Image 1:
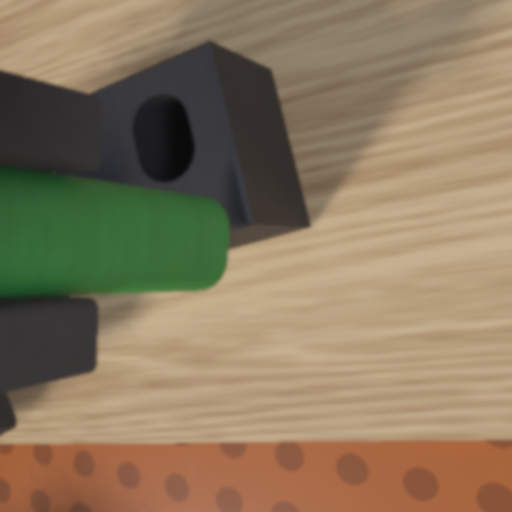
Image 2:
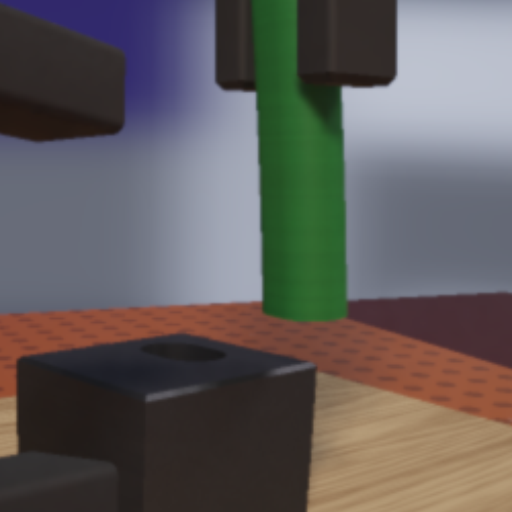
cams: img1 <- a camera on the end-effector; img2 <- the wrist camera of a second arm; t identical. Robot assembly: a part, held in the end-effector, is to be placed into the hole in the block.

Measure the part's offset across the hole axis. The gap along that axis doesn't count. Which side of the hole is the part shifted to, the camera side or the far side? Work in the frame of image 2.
The camera side, 14 mm.
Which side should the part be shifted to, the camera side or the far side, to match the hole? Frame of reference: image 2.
The far side, 14 mm.
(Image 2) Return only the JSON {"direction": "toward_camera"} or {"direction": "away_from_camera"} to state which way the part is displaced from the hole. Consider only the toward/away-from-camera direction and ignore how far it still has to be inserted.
{"direction": "toward_camera"}
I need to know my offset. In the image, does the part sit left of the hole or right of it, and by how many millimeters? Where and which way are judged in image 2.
Right of it, 27 mm
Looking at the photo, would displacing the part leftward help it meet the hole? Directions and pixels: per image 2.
Yes
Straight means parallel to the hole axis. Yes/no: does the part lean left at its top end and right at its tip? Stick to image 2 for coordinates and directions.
yes
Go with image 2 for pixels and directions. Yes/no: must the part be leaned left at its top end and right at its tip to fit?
no
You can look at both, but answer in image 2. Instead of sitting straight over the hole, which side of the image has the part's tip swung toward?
Right
